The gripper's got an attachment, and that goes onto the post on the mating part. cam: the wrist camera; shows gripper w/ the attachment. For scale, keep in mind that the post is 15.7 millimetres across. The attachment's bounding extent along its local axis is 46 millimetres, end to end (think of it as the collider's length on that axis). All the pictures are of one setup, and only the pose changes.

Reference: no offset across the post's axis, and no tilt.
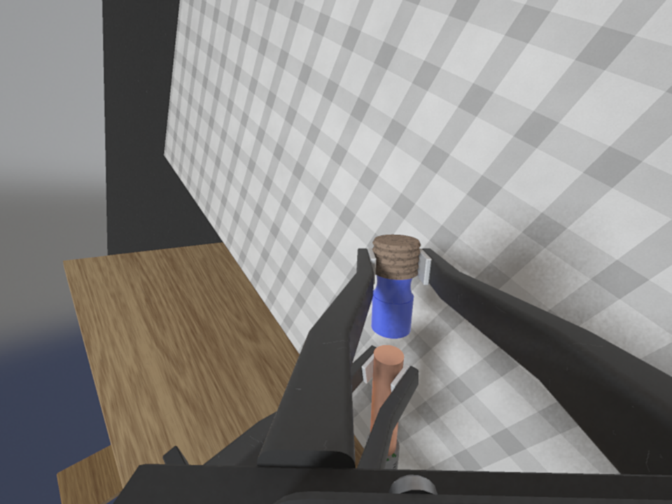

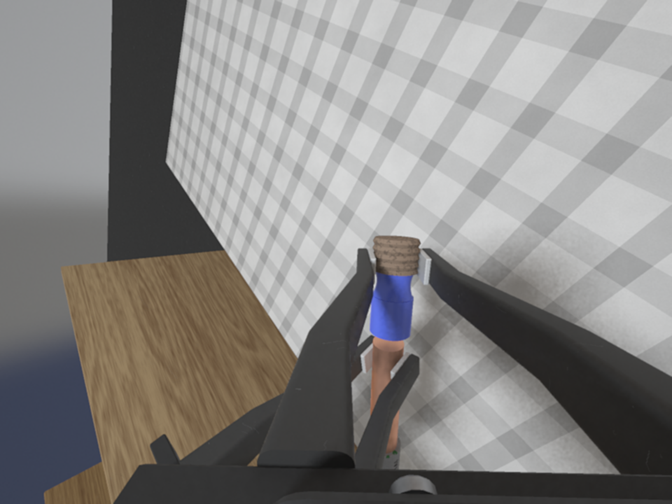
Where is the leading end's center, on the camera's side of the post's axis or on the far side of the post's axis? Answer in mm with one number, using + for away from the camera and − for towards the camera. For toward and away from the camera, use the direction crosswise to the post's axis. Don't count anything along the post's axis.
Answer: -3.3
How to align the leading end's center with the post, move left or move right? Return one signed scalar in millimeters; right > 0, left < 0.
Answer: -0.3
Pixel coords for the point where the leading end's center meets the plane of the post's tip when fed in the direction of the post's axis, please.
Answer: [388, 346]

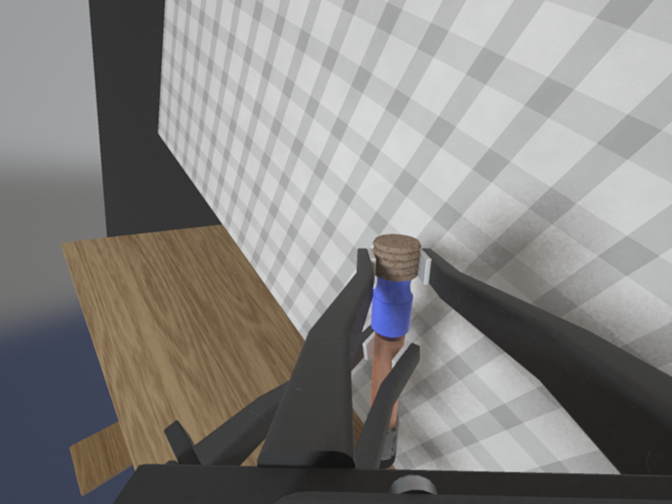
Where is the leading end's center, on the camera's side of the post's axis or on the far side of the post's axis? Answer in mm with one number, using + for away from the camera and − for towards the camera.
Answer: 0.2
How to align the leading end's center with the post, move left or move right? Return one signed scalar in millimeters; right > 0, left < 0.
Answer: 0.3
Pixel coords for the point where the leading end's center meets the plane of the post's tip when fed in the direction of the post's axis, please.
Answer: [389, 331]

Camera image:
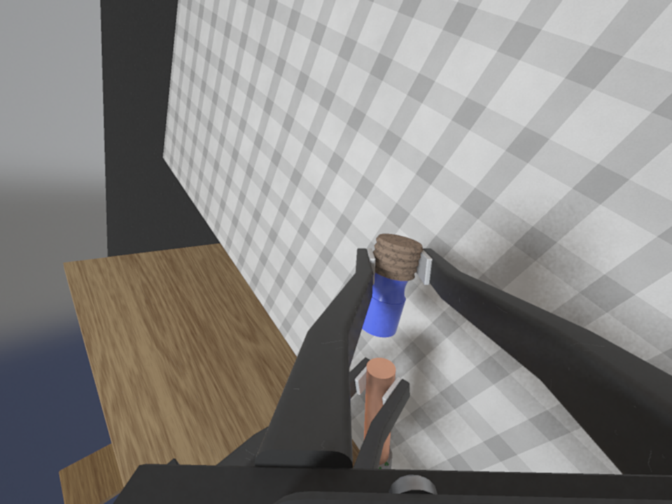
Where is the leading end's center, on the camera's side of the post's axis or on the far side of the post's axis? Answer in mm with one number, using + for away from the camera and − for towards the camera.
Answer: -0.7
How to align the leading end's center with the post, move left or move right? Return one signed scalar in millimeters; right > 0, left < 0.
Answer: 3.2
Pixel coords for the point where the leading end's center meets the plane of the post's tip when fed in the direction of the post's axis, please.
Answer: [375, 367]

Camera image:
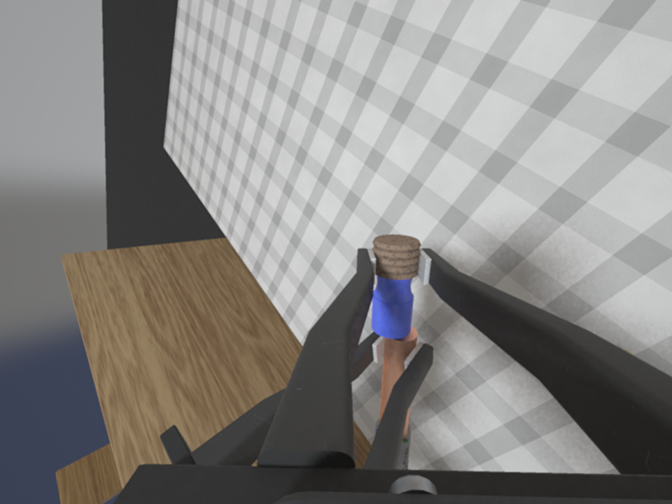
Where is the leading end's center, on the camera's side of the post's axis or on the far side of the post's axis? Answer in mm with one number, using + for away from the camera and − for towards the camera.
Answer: 2.3
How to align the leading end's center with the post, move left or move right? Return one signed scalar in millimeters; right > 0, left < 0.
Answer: 5.3
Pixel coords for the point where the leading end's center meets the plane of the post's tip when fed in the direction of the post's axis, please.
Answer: [390, 327]

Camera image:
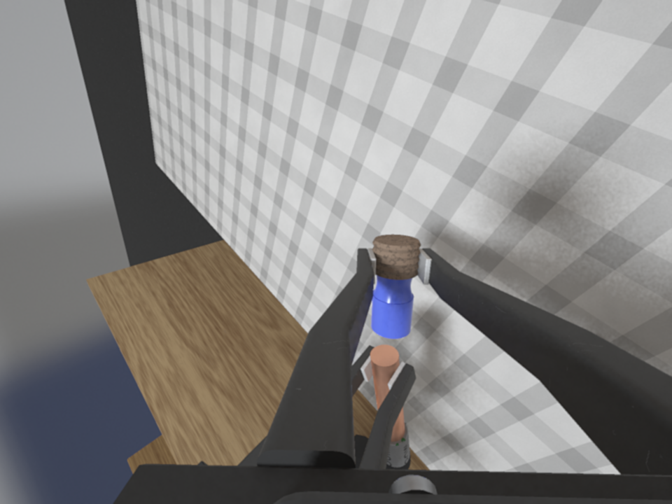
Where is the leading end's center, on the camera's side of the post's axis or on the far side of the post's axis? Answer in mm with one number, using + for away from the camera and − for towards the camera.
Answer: -2.9
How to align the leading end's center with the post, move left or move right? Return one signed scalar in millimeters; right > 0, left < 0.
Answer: -4.7
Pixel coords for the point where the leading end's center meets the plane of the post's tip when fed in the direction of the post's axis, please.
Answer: [393, 358]

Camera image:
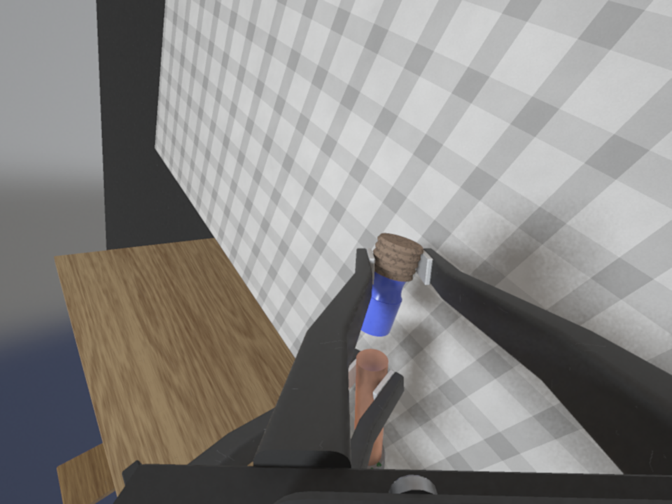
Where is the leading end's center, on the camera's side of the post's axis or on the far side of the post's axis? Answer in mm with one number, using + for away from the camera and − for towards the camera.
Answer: 10.3
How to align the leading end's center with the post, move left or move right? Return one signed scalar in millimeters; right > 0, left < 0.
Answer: 1.2
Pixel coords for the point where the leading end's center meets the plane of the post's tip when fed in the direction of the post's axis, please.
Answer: [370, 345]
